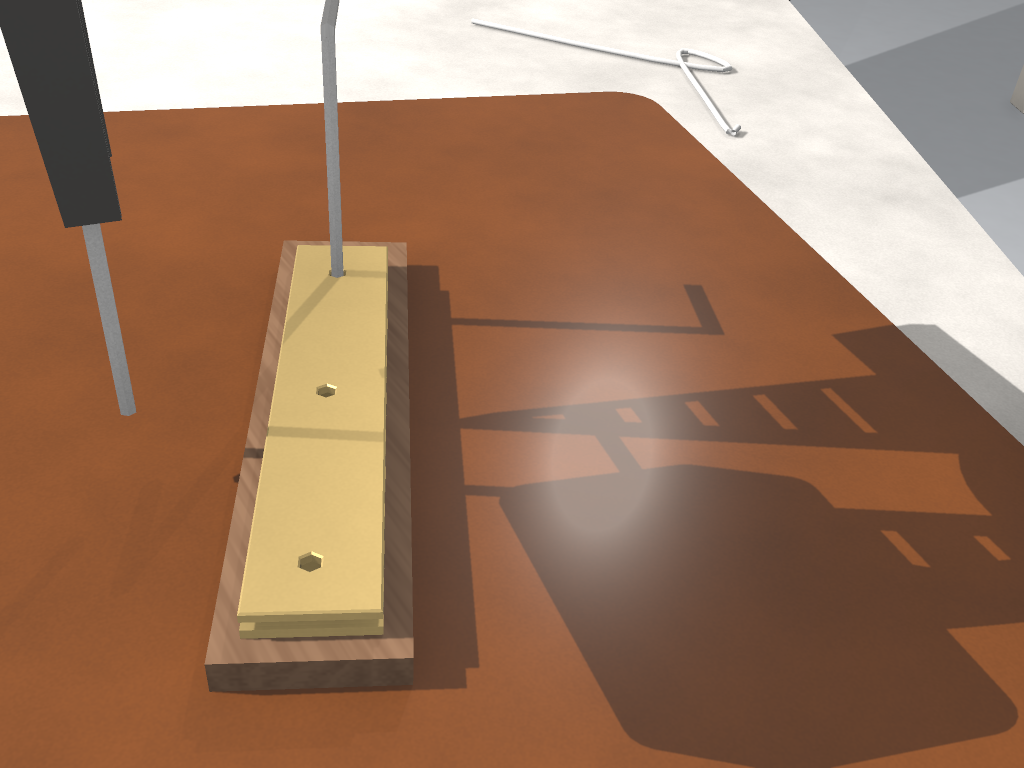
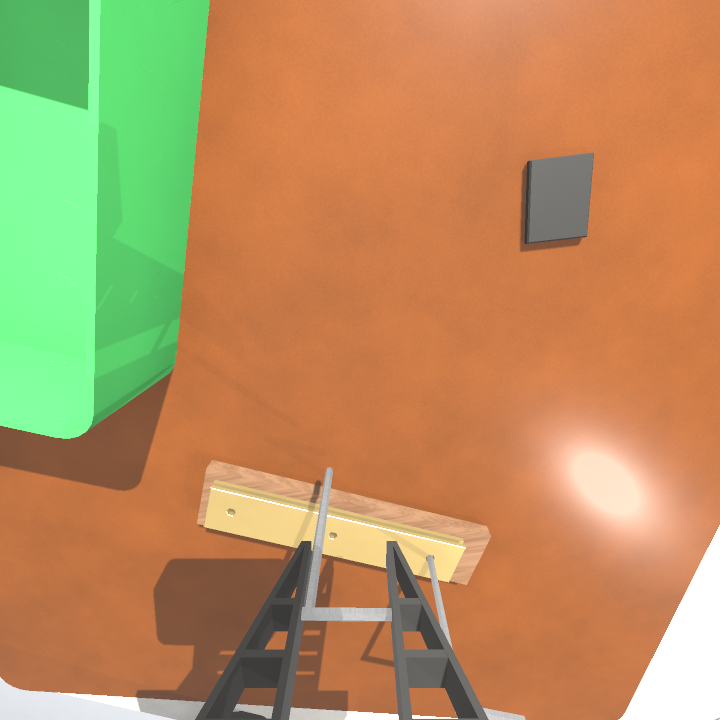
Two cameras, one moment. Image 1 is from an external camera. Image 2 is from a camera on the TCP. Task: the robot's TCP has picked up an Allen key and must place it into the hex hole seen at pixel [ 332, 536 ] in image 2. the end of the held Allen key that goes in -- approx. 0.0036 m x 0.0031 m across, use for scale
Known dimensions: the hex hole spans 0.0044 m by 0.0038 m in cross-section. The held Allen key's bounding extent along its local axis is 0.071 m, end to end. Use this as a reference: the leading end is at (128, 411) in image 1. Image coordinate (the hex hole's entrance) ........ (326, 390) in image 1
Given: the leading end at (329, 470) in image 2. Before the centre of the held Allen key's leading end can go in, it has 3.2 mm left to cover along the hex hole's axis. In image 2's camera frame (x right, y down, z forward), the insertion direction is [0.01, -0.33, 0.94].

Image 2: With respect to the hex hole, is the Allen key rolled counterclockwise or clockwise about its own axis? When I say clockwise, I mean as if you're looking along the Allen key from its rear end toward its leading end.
counterclockwise
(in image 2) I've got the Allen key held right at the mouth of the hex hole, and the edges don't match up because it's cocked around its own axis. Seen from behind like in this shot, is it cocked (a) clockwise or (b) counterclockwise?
b
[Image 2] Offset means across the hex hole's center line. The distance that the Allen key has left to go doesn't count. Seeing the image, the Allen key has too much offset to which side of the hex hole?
The left
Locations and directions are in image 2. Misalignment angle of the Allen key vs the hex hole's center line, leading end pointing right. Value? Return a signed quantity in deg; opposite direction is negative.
0.0
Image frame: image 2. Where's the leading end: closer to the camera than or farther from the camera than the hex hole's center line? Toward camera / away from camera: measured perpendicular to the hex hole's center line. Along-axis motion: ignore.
closer
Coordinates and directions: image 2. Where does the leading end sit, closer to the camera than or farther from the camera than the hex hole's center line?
closer
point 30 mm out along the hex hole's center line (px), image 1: (320, 276)
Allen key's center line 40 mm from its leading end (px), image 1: (95, 244)
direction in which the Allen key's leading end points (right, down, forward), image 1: [-0.07, 0.80, 0.59]
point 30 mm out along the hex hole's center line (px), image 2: (327, 588)
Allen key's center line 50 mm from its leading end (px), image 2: (316, 558)
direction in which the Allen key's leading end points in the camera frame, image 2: [0.01, -0.33, 0.94]
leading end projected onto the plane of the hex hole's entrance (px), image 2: (330, 466)
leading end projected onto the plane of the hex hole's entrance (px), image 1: (130, 423)
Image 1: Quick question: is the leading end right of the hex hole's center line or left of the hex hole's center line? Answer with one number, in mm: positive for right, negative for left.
-42.2
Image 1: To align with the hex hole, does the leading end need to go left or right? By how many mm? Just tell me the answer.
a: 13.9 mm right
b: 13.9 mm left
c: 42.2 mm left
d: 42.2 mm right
d
